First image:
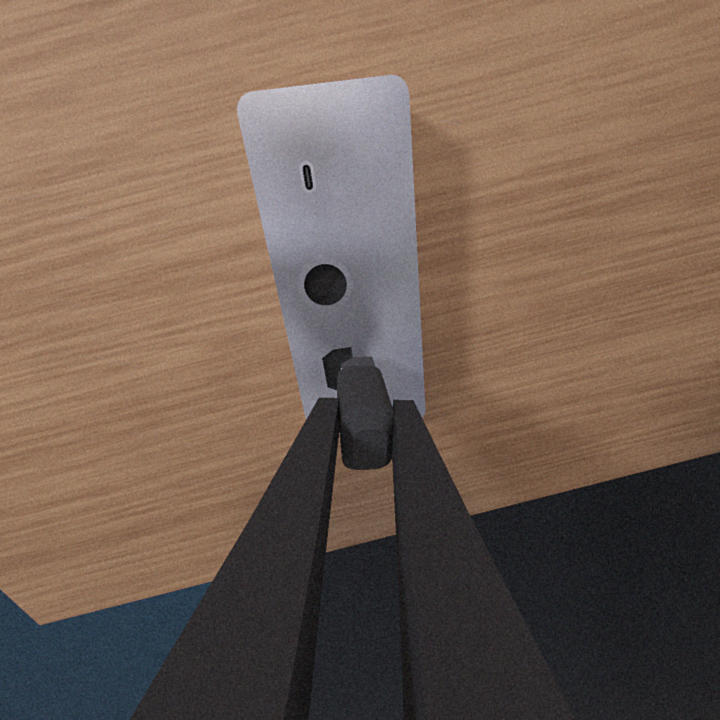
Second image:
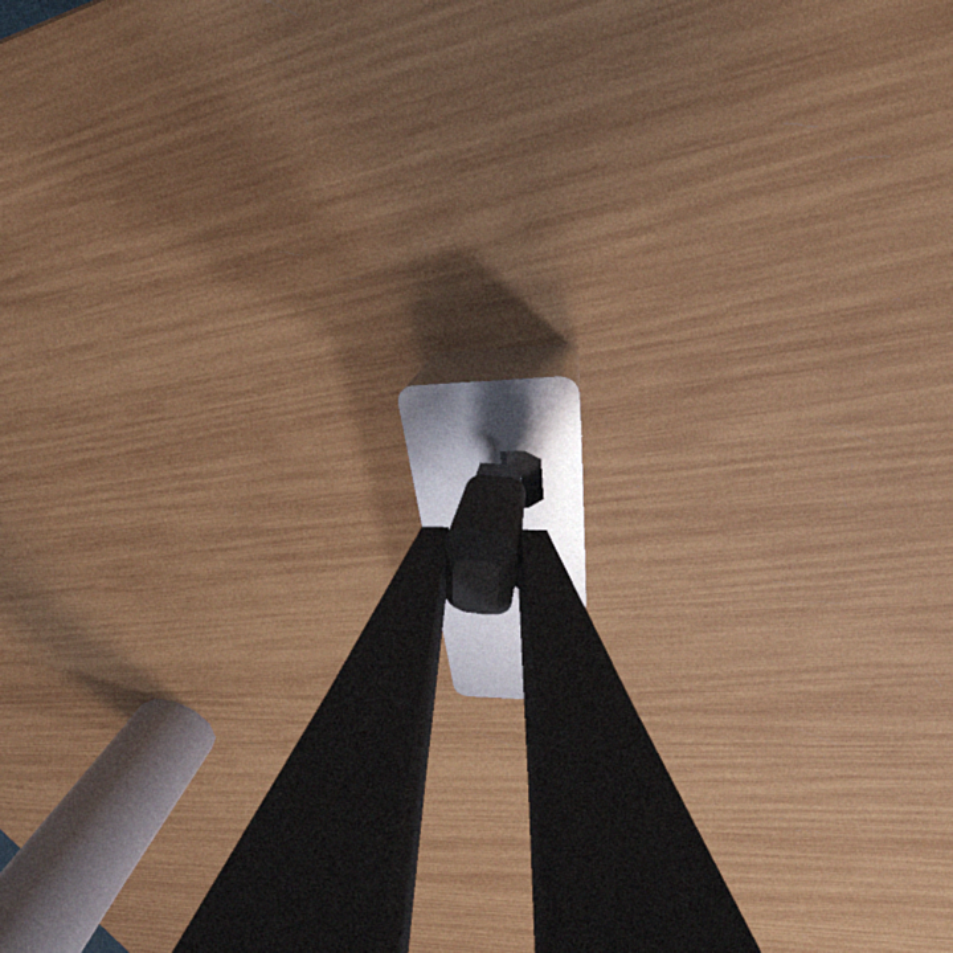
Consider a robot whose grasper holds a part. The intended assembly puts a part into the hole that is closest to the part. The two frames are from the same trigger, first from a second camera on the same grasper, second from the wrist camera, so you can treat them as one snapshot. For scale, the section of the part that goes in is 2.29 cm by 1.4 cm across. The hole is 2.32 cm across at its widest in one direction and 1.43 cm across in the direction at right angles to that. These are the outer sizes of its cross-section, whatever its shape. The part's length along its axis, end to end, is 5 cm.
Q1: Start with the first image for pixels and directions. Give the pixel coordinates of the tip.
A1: (356, 379)
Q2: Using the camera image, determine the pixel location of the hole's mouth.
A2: (339, 370)
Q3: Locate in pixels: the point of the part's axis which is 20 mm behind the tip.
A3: (360, 403)
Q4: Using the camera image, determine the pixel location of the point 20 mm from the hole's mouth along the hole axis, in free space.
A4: (342, 392)
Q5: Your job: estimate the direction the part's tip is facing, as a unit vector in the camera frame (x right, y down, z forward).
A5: [-0.12, -0.46, 0.88]
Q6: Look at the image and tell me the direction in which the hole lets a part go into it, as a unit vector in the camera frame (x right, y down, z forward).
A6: [-0.12, -0.46, 0.88]
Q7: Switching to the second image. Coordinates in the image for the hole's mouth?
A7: (522, 480)
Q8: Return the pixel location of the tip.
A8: (499, 493)
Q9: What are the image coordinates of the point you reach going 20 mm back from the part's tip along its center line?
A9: (491, 525)
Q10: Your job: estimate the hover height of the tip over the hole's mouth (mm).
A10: 9.8
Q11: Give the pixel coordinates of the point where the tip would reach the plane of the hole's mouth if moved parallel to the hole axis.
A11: (503, 480)
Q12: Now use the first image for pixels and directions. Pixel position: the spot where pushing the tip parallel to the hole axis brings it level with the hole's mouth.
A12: (354, 368)
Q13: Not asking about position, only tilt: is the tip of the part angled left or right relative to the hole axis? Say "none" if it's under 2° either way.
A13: none
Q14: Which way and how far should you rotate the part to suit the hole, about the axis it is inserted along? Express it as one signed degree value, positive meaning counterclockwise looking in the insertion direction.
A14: +8°
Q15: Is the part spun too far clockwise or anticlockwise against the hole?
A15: clockwise
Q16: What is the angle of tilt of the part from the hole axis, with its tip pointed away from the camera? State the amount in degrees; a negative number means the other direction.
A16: 0
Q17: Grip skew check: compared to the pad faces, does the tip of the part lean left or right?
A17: Left
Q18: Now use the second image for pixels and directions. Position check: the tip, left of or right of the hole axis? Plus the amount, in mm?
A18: 6.9 mm left
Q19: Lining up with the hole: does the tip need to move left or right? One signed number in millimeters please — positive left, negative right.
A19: -6.9
